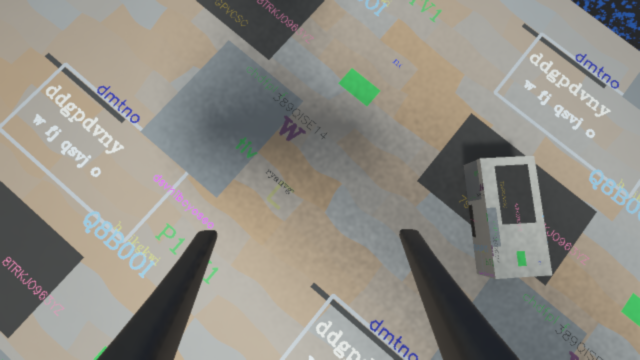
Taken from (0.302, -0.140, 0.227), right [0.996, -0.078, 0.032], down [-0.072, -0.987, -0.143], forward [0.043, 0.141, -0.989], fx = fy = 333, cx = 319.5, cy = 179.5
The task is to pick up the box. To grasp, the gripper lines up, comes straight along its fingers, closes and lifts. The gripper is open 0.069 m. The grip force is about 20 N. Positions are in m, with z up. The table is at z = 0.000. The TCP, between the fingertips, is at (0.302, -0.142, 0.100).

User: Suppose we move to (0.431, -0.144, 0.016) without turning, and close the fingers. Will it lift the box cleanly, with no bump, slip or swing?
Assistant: Yes.

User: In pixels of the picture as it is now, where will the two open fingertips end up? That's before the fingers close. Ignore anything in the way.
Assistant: (457, 219) and (562, 219)

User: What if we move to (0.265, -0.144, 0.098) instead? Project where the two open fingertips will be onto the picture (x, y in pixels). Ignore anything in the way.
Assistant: (118, 247) and (303, 246)

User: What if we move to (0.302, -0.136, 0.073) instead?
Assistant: (232, 219) and (382, 219)

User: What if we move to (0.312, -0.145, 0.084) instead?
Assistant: (251, 239) and (413, 238)

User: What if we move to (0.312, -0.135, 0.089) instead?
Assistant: (249, 214) and (414, 213)
